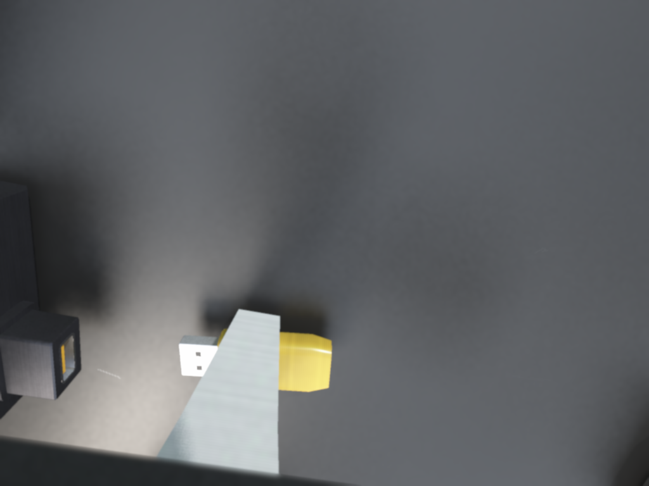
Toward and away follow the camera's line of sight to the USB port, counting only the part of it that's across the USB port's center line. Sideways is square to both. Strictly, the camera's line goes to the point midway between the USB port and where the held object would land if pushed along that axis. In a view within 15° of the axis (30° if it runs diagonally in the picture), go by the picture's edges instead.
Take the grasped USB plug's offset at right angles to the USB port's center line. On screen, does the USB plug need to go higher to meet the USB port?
No

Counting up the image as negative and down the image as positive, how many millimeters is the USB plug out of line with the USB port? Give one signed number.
-5.8 mm

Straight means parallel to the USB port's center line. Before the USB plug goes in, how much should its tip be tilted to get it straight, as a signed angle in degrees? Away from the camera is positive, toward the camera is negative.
-6°

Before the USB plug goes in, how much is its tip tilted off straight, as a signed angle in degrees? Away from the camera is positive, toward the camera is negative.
+6°

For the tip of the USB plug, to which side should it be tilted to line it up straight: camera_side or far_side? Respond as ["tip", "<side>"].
["tip", "camera_side"]

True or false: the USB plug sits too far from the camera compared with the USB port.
True

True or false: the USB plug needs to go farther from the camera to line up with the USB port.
False

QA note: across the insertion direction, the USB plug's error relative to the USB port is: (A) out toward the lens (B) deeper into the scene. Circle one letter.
B

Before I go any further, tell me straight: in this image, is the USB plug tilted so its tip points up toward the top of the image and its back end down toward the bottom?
No

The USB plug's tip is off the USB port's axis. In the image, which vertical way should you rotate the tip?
Up

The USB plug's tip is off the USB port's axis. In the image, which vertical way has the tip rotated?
Down
